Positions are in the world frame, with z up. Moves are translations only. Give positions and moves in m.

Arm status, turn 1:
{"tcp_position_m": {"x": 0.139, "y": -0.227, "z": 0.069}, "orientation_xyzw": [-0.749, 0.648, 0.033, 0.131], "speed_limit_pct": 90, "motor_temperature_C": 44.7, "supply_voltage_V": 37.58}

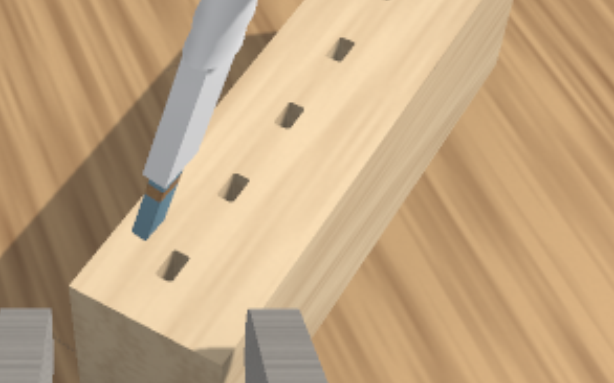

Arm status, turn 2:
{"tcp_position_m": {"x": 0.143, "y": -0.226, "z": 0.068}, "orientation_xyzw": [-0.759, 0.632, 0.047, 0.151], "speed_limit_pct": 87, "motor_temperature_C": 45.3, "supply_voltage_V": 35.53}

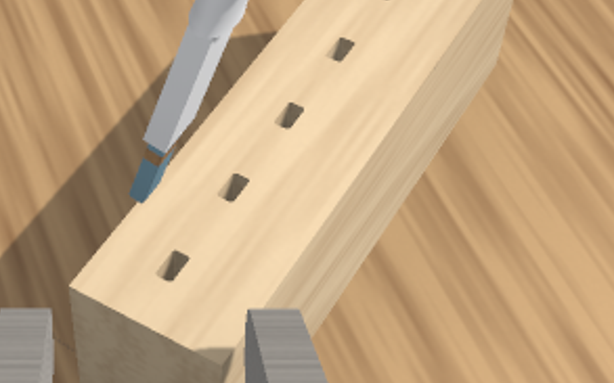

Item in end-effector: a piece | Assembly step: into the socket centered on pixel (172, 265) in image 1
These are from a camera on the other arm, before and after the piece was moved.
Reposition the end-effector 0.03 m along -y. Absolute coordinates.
{"x": 0.143, "y": -0.256, "z": 0.068}
